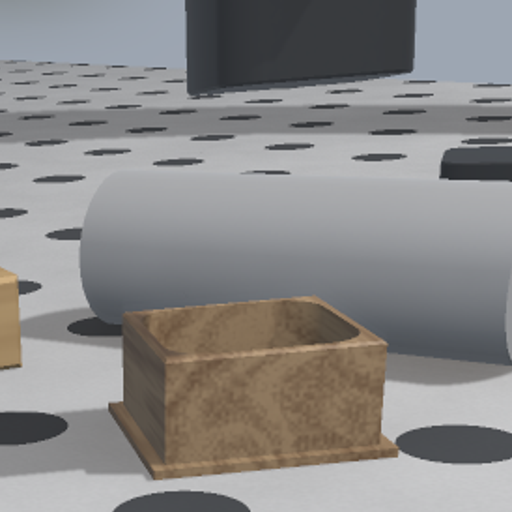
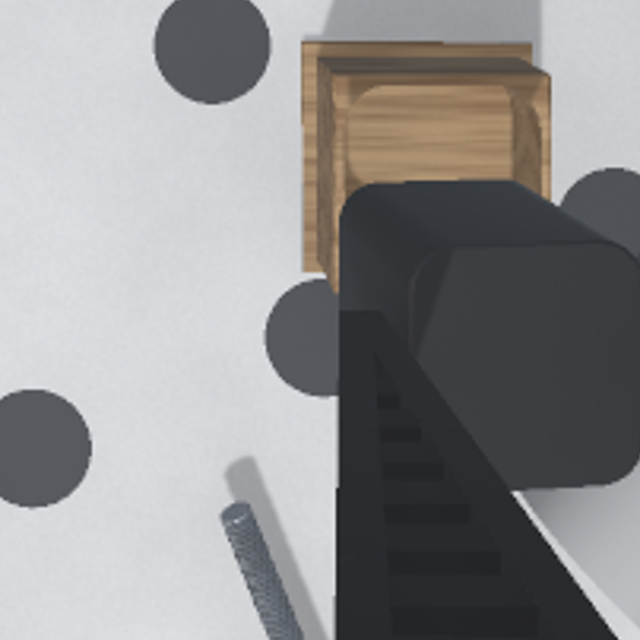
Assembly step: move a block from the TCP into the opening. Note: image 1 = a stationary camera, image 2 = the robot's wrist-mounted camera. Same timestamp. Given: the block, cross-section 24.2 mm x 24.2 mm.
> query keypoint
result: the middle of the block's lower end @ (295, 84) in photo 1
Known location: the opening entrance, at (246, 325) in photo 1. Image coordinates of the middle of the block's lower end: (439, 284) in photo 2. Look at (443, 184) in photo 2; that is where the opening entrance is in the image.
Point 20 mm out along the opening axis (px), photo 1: (250, 176)
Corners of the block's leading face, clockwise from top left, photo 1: (179, 97), (226, 86), (426, 70), (356, 82)
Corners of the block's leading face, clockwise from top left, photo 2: (337, 182), (538, 176), (540, 385), (338, 395)
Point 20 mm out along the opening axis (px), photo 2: (486, 228)
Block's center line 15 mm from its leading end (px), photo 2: (493, 334)
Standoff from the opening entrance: 31.6 mm
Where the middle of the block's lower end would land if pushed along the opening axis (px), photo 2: (379, 205)
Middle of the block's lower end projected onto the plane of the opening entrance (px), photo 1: (285, 337)
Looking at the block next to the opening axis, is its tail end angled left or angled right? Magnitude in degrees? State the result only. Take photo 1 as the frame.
Left, 2.0 degrees
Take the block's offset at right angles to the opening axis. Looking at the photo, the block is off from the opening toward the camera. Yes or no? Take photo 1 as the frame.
Yes
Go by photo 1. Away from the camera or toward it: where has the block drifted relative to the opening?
Toward it
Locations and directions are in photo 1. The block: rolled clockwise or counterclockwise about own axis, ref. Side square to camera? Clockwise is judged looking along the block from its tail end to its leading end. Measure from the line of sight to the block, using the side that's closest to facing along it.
Counterclockwise
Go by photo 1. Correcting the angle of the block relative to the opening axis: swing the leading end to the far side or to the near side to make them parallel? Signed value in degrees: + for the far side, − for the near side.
+6.3
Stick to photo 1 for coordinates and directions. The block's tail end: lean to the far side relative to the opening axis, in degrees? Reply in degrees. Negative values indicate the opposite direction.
+6.3
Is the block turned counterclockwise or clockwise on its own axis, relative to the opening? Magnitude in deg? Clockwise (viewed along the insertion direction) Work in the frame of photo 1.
0.0 degrees
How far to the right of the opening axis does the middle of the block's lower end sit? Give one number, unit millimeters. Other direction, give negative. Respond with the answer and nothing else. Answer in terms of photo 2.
-8.9
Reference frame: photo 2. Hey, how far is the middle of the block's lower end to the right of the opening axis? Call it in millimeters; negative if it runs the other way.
-8.9
